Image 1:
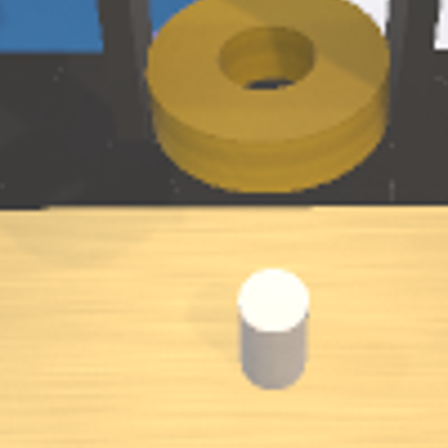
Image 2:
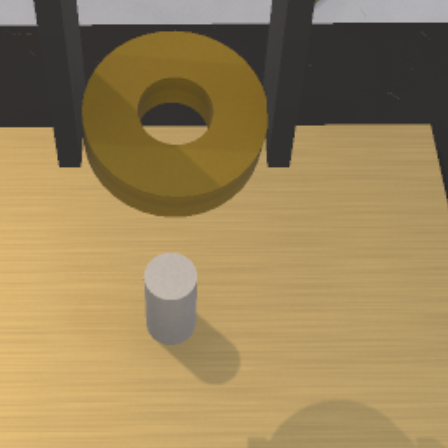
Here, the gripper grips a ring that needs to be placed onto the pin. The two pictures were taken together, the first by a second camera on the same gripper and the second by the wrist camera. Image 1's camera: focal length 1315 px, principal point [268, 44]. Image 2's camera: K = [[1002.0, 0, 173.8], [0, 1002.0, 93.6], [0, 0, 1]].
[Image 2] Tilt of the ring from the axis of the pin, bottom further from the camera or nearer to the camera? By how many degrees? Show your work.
Bottom at [172, 134]
10 mm back along its center line: [176, 105]
If it were straight, that would be at [172, 95]
The difference has a component of 9.7 px nearer to the camera
At about 5.06 px/mm, that's 9.7 / 5.06 = 1.9 mm
Its back end leans asin(1.9 / 10) = 11° that way, so its bottom points further from the camera
Final answer: Further, 11°
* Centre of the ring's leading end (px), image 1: [270, 109]
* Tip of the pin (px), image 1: [273, 300]
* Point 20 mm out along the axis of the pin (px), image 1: [273, 230]
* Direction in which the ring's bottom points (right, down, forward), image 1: [0.05, 0.77, 0.64]
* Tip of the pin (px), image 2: [170, 275]
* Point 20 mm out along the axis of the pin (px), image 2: [170, 222]
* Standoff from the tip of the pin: 47.4 mm
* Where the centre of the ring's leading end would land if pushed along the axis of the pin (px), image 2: [173, 278]
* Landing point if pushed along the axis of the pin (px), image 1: [270, 297]
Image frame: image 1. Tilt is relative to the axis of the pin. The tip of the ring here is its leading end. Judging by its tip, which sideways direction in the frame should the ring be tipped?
Left
